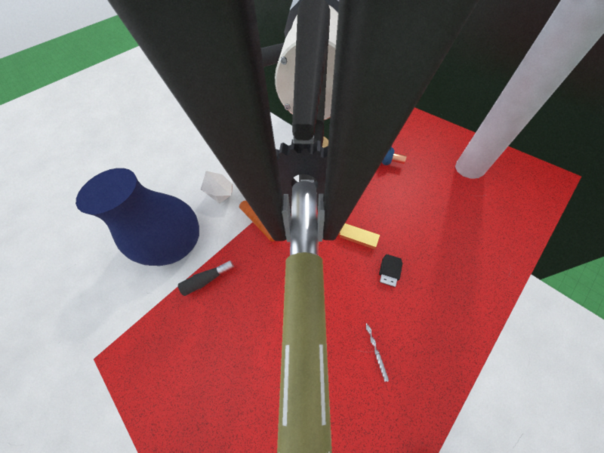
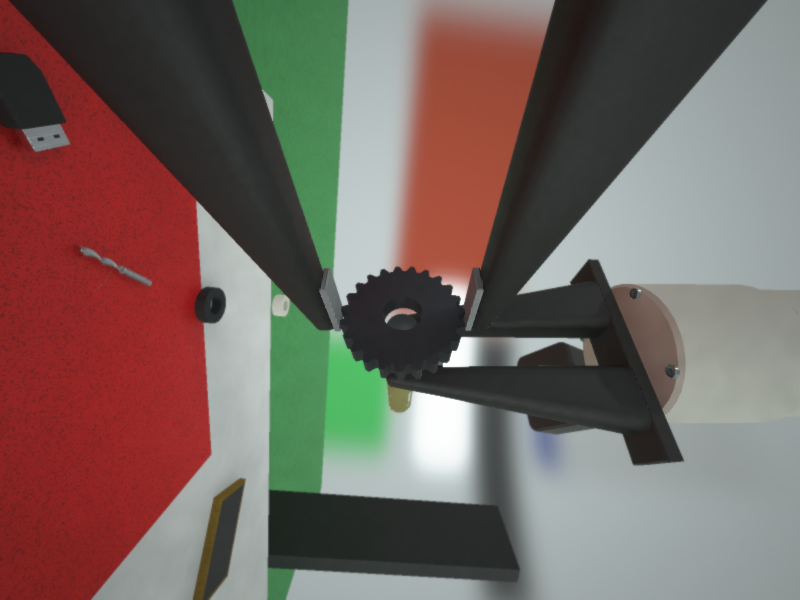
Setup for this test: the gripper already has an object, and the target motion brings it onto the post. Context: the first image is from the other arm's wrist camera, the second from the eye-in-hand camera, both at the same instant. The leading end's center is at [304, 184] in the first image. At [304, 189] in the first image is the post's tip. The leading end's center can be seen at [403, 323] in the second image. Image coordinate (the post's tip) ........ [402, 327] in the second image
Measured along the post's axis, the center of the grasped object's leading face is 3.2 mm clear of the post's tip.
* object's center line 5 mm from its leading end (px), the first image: [305, 177]
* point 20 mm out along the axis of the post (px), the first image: [304, 162]
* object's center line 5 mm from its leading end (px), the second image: [402, 316]
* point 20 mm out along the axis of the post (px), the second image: [403, 300]
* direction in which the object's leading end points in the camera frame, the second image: [0.00, 0.58, 0.81]
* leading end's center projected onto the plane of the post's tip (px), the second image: [403, 327]
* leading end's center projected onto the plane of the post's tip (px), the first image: [304, 189]
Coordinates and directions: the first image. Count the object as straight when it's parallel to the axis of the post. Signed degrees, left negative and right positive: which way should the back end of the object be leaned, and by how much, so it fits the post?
-3.9°
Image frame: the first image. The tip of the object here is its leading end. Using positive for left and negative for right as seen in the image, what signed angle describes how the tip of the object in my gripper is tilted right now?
3.9°
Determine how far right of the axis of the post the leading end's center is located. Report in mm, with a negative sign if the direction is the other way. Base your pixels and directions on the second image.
0.3
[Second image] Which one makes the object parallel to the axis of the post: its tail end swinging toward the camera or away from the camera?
toward
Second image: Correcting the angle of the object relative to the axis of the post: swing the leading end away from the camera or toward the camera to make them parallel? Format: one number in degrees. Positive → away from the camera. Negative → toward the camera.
3.8
